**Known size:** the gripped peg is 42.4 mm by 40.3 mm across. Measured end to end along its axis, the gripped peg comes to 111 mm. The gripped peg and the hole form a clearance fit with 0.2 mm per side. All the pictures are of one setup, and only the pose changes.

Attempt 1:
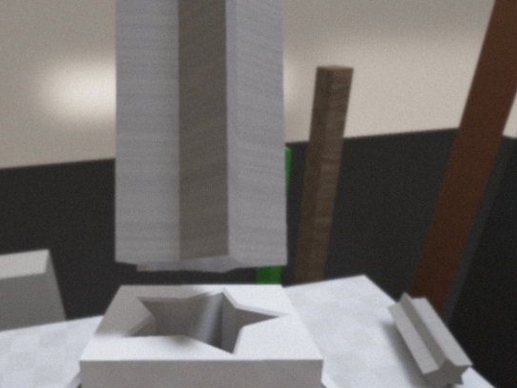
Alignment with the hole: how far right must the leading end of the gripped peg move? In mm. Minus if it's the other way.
0.6
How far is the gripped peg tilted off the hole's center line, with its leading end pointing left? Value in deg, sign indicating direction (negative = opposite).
0
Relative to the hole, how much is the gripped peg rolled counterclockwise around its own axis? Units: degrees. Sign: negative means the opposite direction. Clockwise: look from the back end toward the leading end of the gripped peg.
-2
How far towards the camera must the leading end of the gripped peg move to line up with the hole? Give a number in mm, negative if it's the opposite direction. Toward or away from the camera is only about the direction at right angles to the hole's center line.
-2.8
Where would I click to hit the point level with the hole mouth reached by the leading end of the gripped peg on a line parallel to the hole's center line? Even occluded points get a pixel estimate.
(198, 318)

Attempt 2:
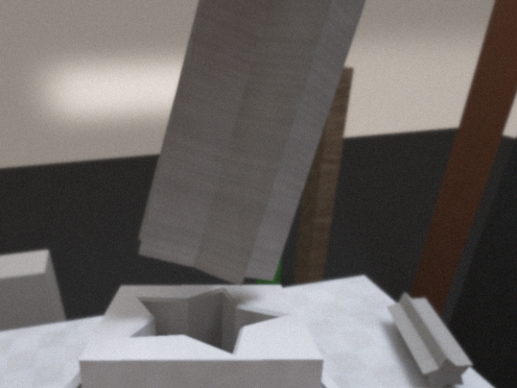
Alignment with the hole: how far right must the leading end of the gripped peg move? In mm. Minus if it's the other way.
0.0
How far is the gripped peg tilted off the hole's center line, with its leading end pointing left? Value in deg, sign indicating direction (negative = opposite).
16
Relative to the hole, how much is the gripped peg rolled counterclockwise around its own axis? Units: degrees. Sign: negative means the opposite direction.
8
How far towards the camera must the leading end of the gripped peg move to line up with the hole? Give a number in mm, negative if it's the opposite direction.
9.1
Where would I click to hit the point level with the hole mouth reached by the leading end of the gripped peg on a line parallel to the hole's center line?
(200, 302)

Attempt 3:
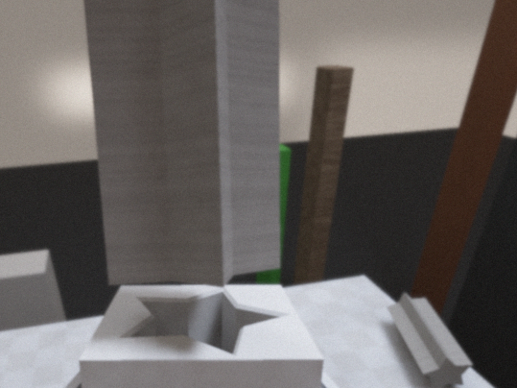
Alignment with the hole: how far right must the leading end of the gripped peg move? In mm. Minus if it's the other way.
2.4
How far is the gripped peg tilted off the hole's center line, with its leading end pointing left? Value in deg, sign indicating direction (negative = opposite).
-2
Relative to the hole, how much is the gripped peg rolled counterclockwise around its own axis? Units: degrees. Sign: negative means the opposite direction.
0
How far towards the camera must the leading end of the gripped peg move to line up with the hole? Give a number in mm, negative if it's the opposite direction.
-4.0
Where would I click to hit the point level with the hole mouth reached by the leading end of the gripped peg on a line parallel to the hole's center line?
(192, 320)

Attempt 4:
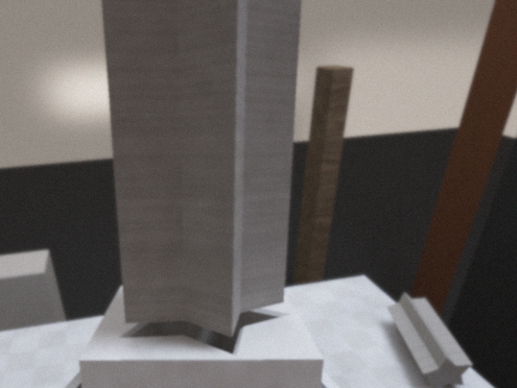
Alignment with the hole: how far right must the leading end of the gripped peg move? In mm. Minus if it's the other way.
0.0
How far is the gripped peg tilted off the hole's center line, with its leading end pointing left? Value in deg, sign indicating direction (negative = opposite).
0
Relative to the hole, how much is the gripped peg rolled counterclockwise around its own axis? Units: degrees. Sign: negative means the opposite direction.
0
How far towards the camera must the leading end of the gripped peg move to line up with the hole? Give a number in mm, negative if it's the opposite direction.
-0.2
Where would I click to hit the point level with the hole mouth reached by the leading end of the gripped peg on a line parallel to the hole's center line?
(200, 314)

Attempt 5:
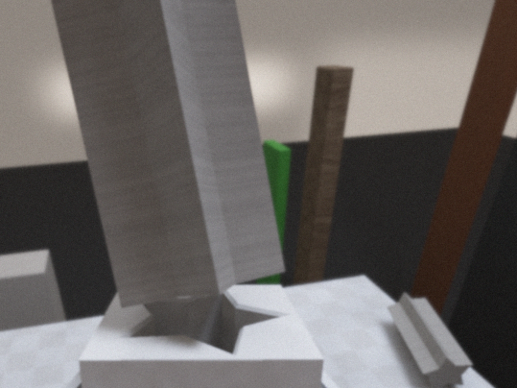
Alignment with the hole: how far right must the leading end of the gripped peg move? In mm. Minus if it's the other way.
0.0
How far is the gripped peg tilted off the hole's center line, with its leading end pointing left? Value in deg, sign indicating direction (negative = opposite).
-11
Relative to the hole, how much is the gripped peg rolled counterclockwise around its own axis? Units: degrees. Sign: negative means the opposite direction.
-6
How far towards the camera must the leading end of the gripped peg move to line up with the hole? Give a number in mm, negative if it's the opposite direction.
0.0
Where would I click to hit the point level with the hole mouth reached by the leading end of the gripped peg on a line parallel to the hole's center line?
(200, 314)
